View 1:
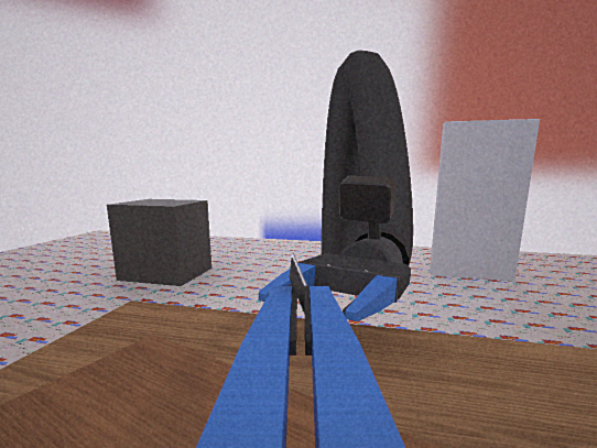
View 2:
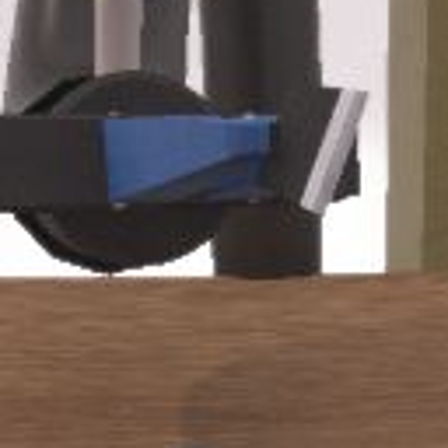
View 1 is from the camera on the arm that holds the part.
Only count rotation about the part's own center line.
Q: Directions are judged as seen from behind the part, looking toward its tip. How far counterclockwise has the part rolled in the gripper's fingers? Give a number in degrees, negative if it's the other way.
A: 21.4
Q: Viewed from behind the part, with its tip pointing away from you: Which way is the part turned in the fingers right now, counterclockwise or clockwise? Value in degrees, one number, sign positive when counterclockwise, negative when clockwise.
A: 21.4
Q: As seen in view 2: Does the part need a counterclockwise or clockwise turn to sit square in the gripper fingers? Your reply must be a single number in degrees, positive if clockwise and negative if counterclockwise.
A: -21.4
